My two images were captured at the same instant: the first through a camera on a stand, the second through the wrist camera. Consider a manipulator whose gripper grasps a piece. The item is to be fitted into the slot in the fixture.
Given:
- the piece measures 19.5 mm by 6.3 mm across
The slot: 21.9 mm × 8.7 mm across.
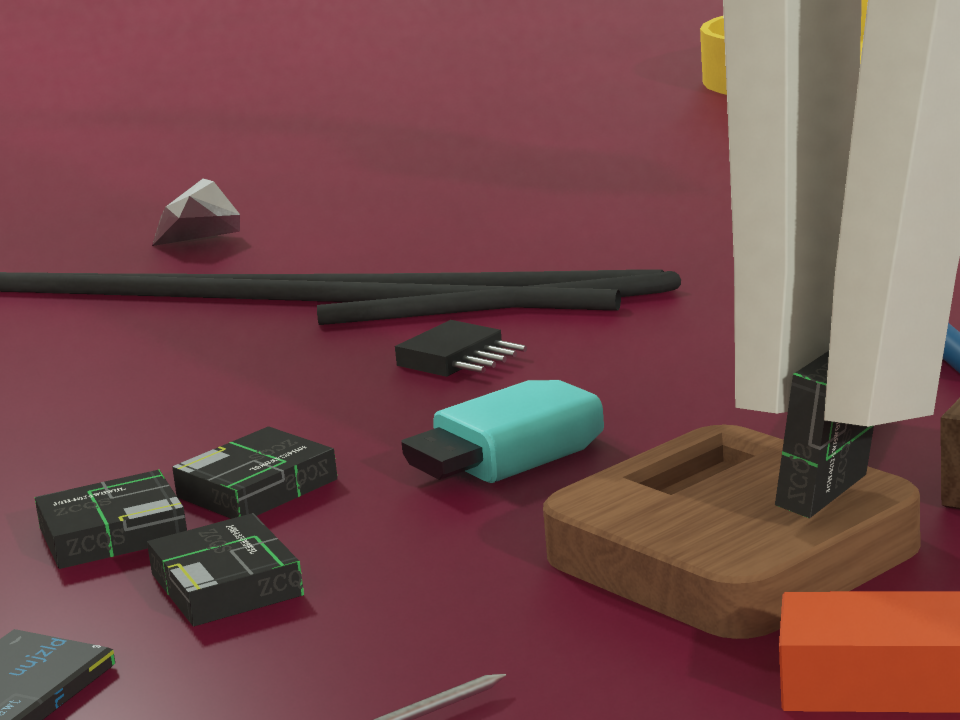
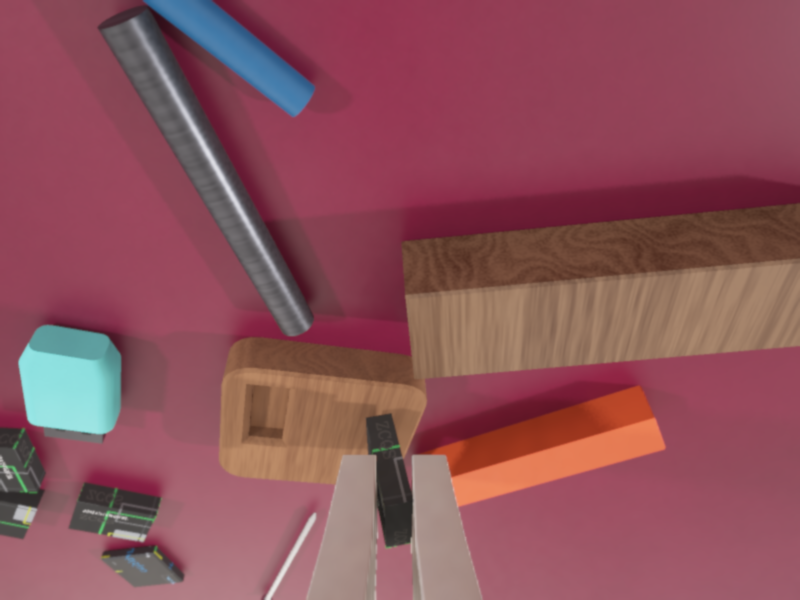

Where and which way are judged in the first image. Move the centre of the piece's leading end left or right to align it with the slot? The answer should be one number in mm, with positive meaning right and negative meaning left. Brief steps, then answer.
Leading end at [821, 490], slot at [697, 462]
Gap along the axis ≈ 2.8 mm
Pushed straight in, it lands at [821, 506]
Its miss has a component of 122.2 px right
Scale that way ≈ 6.01 px/mm
Offset = 122.2 / 6.01 = 20.3 mm
Answer: -20.3
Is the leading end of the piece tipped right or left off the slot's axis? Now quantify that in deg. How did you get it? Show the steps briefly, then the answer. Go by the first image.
Leading end at [821, 490]
10 mm back along its center line: [829, 435]
If it were straight, that would be at [819, 433]
The difference has a component of 9.7 px right
At about 6.31 px/mm, that's 9.7 / 6.31 = 1.5 mm
Its rear end leans asin(1.5 / 10) = 9° that way, so its leading end points left
Answer: 9° left
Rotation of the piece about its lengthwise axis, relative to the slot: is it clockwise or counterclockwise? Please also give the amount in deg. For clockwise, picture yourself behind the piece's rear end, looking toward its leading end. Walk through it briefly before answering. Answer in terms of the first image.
Across its leading end, its midline runs from [803, 483] to [838, 496]
Matched to the slot, that would run from [806, 482] to [836, 498]
So it's rolled about 13° counterclockwise
Answer: 13° counterclockwise
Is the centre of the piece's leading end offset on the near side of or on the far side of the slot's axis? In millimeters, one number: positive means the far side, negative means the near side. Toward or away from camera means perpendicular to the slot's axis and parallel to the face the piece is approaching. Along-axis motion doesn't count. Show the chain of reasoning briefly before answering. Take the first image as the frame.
The first image: leading end at [821, 490], slot at [697, 462]
The second image: leading end at [379, 438], slot at [267, 417]
Let g be the gap along the axis, d the offset away from the first image's camera, and s the offset to the right in the first image
s ≈ 20.3 mm
In the first image it looks -5.4 mm out along the axis: 0.92 g + 0.4 d - 0.01 s = -5.4
In the second image it looks 2.3 mm out along the axis: 0.82 g - 0.41 d - 0.4 s = 2.3
Solving: g = 2.9 mm, d = -19.6 mm
Answer: -19.6
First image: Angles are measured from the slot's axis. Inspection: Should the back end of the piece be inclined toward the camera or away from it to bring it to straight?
The back end should be inclined 4° away from the camera.
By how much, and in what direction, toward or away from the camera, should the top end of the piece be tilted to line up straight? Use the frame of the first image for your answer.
4° away from the camera
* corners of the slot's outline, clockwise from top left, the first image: [634, 476], [722, 437], [759, 449], [671, 489]
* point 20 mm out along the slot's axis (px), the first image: [691, 354]
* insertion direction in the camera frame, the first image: [0.09, 0.93, 0.35]
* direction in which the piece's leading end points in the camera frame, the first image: [-0.06, 0.90, 0.43]
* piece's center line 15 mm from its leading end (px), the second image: [391, 491]
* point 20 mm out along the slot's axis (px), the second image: [257, 492]
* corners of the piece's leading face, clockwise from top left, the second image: [365, 417], [391, 412], [392, 457], [368, 462]
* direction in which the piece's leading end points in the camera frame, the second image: [-0.21, -0.66, 0.73]
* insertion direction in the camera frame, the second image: [-0.04, -0.68, 0.73]
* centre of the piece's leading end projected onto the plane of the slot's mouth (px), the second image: [379, 428]
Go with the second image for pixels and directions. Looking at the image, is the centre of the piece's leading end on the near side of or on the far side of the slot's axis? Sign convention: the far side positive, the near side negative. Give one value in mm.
3.1
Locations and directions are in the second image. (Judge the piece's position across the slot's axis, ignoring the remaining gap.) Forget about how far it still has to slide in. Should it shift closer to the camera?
Yes
